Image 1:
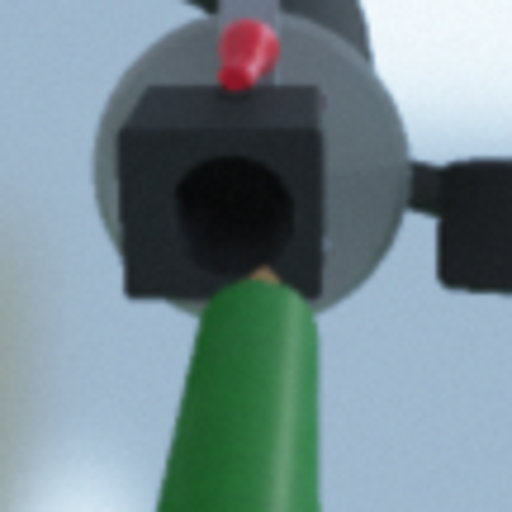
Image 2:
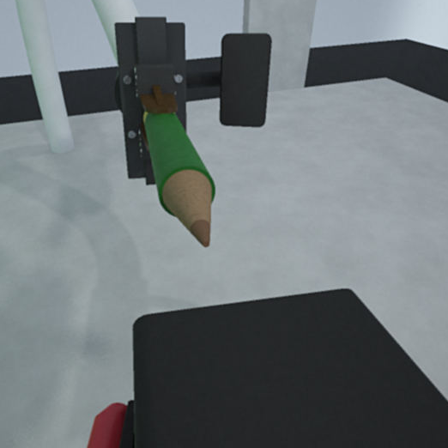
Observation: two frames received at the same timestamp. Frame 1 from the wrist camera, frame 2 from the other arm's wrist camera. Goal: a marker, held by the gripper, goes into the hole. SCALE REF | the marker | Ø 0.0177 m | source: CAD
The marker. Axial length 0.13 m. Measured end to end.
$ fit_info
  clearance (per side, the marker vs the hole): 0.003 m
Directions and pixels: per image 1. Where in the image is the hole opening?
(232, 217)
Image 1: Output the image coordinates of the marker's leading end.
(264, 271)
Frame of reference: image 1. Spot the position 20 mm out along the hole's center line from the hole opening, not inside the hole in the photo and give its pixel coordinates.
(225, 251)
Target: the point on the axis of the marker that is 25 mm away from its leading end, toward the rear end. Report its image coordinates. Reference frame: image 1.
(258, 328)
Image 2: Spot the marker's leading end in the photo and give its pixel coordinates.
(206, 244)
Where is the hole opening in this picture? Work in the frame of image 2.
(243, 375)
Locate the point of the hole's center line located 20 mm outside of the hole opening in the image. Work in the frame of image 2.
(216, 295)
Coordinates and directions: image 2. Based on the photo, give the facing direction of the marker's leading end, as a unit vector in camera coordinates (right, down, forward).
[0.18, 0.41, -0.89]
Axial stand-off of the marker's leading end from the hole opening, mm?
29 mm
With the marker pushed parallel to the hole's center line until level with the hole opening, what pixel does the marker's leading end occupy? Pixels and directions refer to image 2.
(243, 345)
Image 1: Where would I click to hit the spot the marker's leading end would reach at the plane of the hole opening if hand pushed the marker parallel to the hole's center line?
(270, 219)
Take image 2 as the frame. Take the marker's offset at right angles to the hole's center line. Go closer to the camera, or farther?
Farther.
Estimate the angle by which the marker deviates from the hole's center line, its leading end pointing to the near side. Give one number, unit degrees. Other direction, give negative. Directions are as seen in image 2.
0
